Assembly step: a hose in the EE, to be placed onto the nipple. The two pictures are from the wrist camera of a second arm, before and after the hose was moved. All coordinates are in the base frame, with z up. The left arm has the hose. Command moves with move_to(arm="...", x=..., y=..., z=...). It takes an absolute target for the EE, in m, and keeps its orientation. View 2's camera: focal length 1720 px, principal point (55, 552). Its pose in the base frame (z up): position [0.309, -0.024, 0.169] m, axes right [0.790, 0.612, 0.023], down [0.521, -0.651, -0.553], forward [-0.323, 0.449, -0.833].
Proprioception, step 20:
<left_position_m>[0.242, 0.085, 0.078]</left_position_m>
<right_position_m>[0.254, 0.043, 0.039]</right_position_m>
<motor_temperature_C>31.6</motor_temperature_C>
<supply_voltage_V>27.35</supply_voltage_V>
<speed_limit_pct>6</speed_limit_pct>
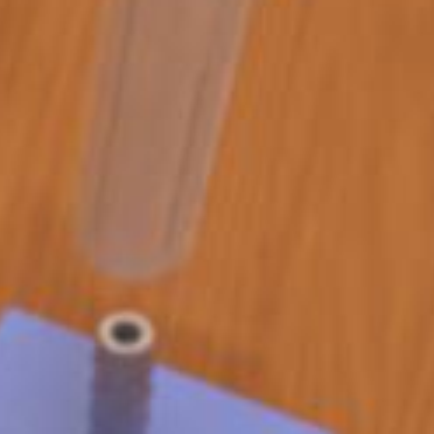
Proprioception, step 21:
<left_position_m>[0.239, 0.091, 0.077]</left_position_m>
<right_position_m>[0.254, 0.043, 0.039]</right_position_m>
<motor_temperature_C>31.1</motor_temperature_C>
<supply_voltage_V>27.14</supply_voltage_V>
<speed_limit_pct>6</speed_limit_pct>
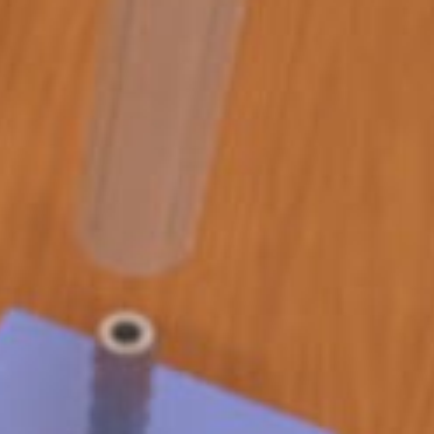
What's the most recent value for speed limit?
6%
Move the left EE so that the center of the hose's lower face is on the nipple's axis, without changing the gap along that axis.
move_to(arm="left", x=0.238, y=0.093, z=0.077)
